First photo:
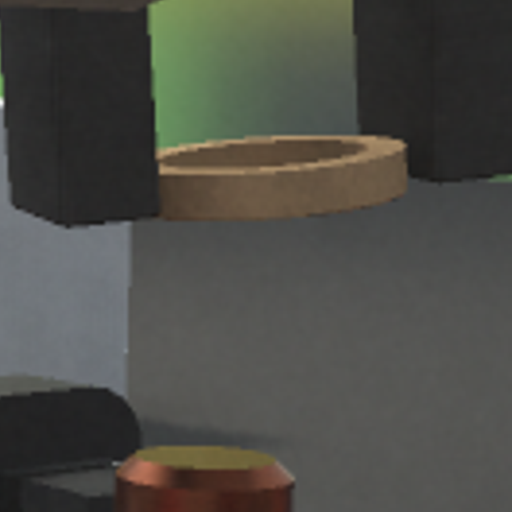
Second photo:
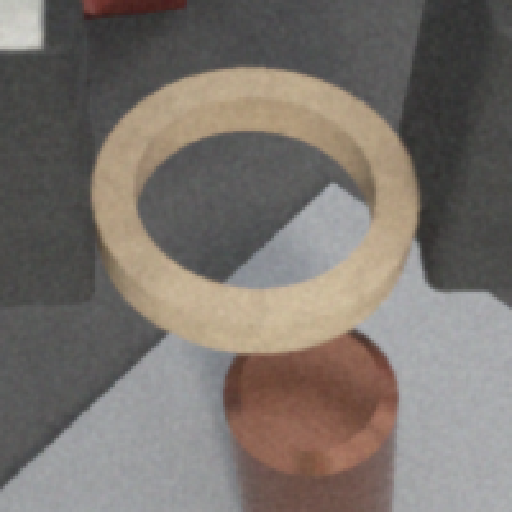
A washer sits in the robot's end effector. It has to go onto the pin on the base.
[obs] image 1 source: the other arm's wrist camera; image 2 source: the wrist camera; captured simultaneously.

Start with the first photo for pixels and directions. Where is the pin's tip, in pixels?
[204, 457]

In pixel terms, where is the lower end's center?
[264, 199]

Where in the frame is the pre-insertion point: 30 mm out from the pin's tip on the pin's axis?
[214, 184]

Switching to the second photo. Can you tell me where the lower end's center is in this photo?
[251, 220]

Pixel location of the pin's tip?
[309, 386]

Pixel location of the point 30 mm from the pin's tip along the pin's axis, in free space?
[300, 239]

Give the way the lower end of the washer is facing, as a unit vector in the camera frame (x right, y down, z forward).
[0.03, 0.58, 0.81]

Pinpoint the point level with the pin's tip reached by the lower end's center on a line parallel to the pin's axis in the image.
[267, 360]

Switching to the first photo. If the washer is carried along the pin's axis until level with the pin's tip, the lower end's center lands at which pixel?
[254, 461]

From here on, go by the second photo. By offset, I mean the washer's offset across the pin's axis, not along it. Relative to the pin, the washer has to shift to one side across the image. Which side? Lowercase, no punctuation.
right

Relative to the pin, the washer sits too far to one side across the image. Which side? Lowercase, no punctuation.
left

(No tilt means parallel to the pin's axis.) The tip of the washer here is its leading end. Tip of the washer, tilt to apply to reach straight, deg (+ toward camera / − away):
-3°

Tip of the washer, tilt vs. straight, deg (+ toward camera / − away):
3°

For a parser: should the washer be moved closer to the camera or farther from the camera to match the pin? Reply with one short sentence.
It should be moved closer to the camera.

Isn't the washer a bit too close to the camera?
No

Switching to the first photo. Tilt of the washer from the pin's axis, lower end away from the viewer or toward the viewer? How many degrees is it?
5 deg away

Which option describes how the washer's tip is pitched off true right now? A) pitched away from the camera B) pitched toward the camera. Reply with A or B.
A
